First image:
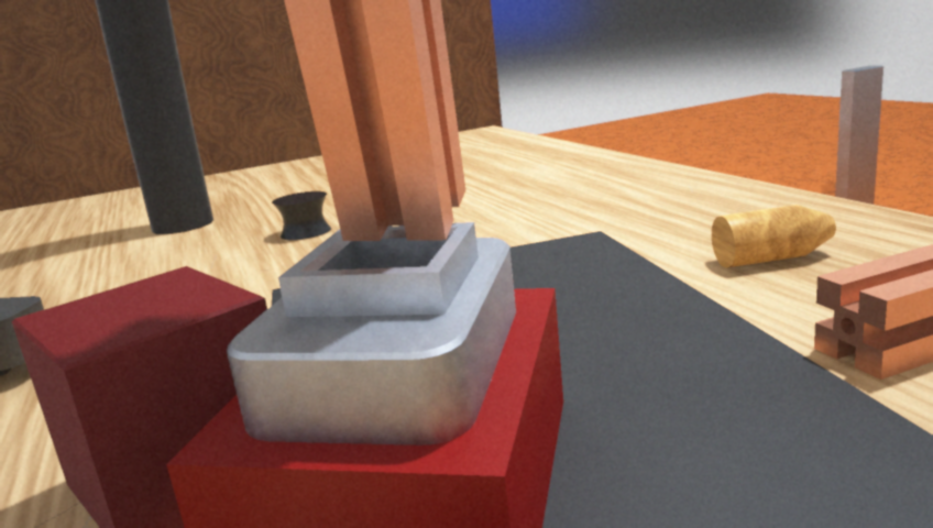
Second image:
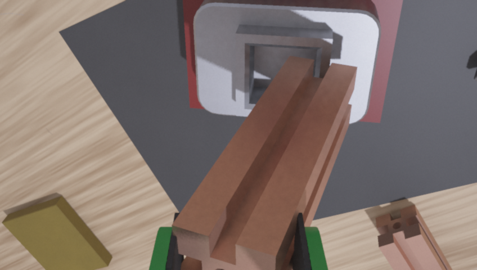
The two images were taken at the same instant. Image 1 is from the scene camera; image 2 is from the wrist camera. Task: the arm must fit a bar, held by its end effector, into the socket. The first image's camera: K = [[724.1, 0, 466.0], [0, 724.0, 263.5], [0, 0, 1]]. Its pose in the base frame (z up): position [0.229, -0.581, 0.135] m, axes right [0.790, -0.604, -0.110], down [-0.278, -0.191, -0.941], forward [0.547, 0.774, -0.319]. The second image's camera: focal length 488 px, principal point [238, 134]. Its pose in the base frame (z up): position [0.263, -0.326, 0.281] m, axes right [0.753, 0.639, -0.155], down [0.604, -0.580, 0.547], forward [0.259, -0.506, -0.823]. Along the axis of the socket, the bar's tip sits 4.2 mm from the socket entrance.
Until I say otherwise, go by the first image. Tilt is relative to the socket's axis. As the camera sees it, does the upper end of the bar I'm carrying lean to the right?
No
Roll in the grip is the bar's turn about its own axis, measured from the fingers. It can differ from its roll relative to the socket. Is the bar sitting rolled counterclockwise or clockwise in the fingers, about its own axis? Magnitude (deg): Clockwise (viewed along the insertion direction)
counterclockwise, 1°
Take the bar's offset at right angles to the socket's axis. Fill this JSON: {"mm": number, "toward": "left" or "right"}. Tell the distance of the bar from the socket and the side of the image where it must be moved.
{"mm": 8.0, "toward": "left"}
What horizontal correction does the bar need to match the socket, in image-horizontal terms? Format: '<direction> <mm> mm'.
left 8.0 mm
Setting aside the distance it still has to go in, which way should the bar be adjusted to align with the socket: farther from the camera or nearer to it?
Nearer
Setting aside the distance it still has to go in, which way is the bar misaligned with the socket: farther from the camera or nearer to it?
Farther
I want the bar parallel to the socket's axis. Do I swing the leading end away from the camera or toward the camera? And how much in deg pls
toward, 13°
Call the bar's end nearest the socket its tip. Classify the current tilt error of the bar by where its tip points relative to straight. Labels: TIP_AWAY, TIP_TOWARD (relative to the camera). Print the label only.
TIP_AWAY
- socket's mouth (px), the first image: [383, 247]
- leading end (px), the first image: [407, 214]
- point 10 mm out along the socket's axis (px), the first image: [378, 212]
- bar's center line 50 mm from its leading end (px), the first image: [375, 44]
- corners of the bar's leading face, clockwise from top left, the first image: [373, 192], [466, 190], [445, 240], [342, 241]
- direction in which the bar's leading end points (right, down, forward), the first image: [0.12, 0.84, 0.52]
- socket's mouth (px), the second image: [281, 79]
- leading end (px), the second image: [319, 90]
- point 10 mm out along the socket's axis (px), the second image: [279, 90]
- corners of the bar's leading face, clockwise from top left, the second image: [289, 55], [357, 66], [349, 125], [286, 112]
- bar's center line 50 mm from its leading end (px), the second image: [287, 154]
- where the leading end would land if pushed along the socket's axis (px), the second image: [320, 86]
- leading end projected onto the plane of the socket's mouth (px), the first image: [409, 228]
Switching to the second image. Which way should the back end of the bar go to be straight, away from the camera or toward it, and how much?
Toward the camera, 2 degrees.
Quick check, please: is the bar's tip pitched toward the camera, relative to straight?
Yes
